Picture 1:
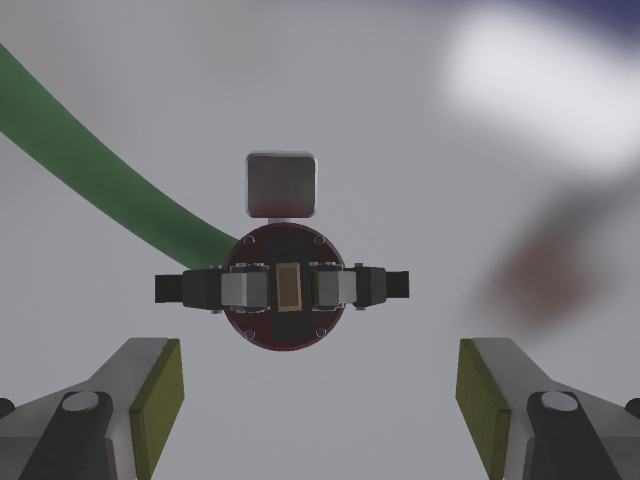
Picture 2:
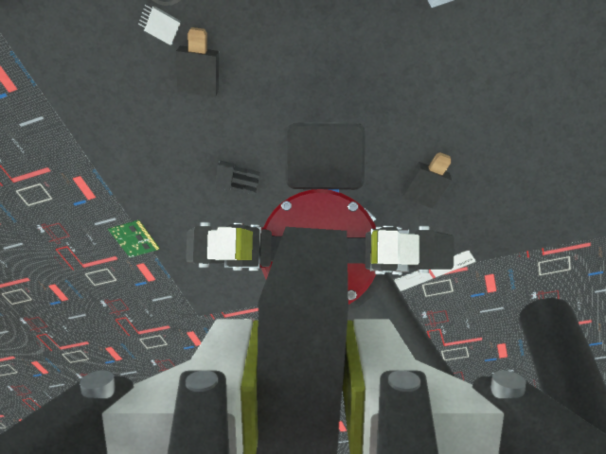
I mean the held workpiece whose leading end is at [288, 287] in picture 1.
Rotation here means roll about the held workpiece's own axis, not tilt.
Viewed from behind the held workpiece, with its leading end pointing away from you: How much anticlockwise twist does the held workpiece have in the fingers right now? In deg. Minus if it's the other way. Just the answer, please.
-2.4
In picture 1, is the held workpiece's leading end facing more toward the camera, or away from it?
toward
